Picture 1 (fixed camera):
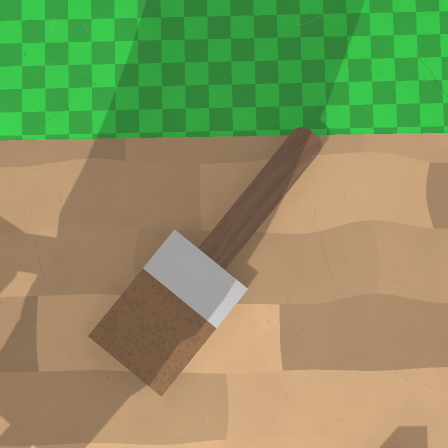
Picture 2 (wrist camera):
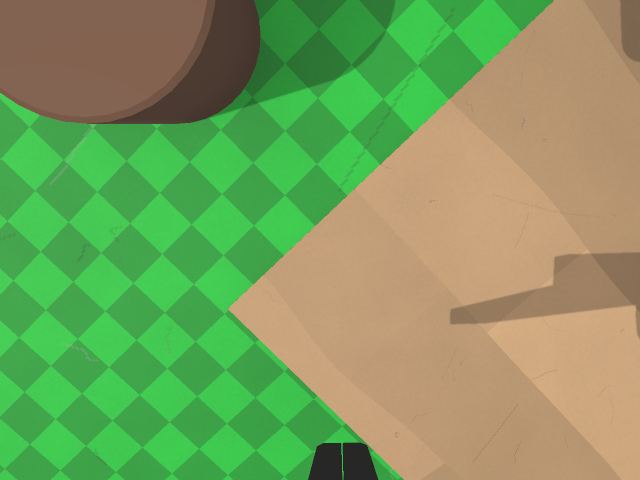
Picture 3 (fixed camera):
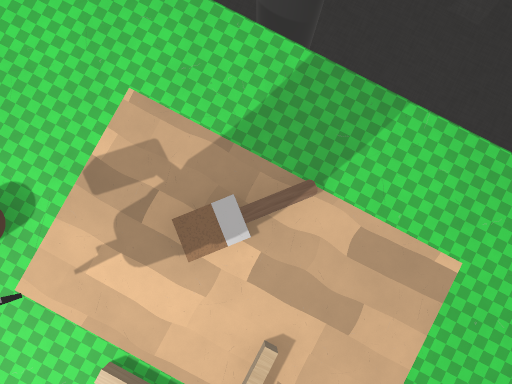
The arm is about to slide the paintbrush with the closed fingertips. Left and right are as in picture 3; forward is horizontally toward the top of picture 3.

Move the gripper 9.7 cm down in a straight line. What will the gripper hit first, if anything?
The table
